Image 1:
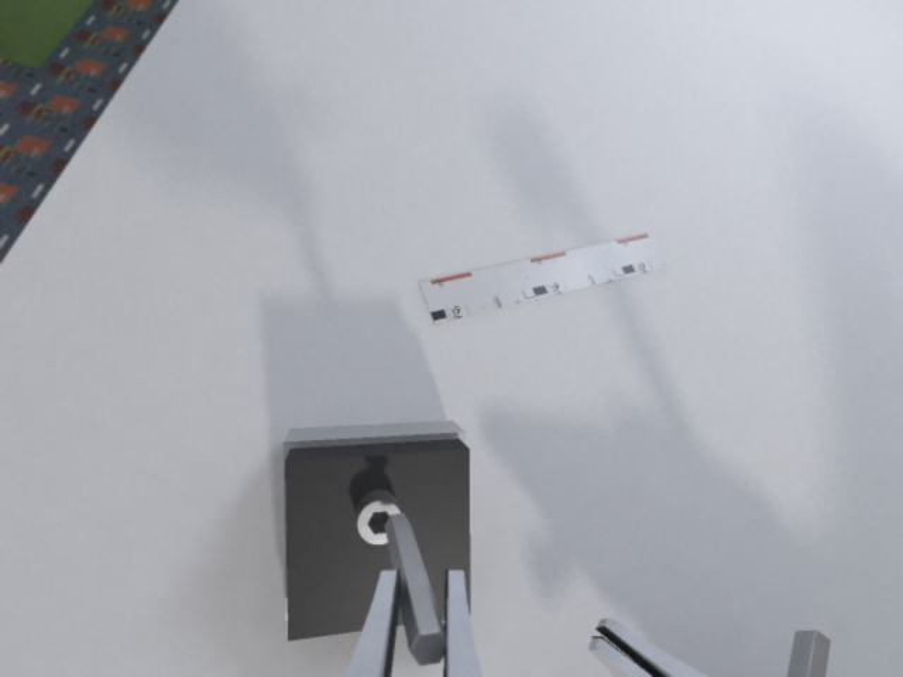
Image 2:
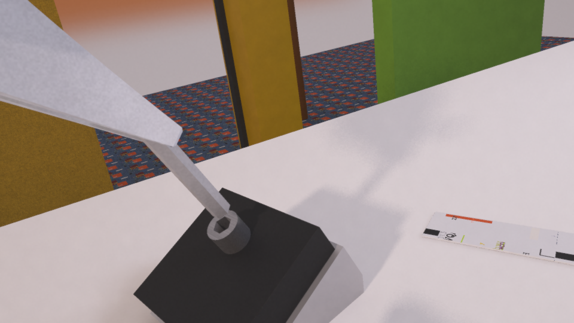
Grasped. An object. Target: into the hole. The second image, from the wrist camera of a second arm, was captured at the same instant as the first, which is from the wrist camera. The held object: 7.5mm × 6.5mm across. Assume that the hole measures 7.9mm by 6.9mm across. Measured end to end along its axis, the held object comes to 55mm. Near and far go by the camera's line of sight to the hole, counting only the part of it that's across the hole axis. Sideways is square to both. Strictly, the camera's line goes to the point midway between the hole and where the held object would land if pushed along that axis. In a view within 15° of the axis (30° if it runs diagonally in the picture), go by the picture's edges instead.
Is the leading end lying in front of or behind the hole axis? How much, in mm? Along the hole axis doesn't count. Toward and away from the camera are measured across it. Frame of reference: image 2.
In front, 4 mm

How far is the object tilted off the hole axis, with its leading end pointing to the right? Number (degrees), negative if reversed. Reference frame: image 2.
0

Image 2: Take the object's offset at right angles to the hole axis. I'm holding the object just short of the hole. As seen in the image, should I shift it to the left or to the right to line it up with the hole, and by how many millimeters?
To the left, 3 mm

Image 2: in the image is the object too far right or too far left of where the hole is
too far right

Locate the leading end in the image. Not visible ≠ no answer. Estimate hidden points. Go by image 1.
(397, 524)

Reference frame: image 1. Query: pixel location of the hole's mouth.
(380, 522)

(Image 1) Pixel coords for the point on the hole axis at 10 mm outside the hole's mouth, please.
(382, 536)

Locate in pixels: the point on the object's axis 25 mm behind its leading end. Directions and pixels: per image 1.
(408, 566)

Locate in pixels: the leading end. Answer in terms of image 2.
(222, 211)

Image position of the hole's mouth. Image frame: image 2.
(222, 224)

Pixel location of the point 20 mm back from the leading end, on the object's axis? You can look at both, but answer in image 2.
(190, 176)

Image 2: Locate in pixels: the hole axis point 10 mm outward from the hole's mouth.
(207, 209)

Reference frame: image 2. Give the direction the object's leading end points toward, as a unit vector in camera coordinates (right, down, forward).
[0.44, 0.65, 0.62]

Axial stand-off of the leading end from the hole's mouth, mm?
8 mm

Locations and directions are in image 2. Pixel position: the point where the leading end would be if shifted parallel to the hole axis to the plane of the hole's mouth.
(233, 223)

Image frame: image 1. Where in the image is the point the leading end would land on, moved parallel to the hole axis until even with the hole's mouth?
(394, 513)
